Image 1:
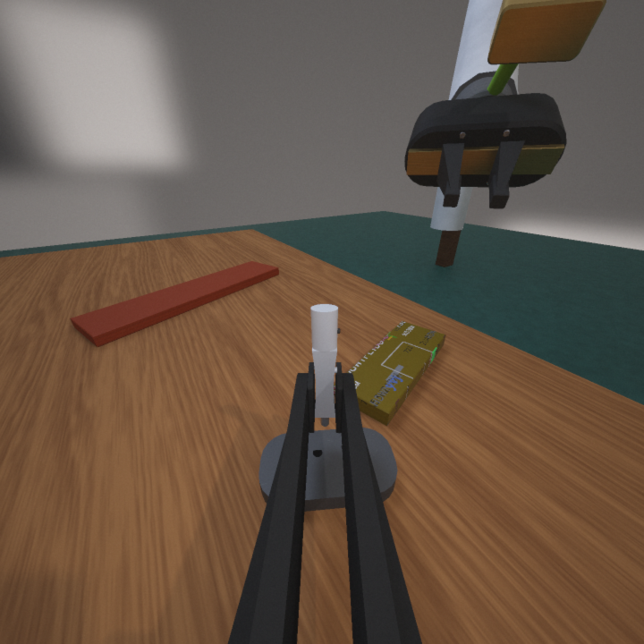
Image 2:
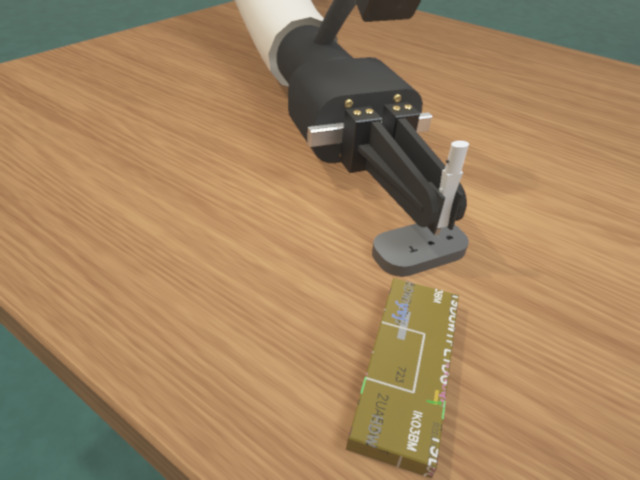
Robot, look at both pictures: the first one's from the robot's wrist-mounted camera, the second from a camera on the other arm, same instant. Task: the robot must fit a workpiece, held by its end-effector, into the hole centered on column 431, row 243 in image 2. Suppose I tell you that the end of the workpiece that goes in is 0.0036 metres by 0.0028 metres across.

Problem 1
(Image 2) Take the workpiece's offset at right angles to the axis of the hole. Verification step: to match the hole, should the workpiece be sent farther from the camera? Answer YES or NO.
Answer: YES
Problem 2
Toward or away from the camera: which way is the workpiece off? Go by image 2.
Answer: Toward the camera
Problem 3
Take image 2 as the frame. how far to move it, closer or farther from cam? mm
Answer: farther, 6.3 mm
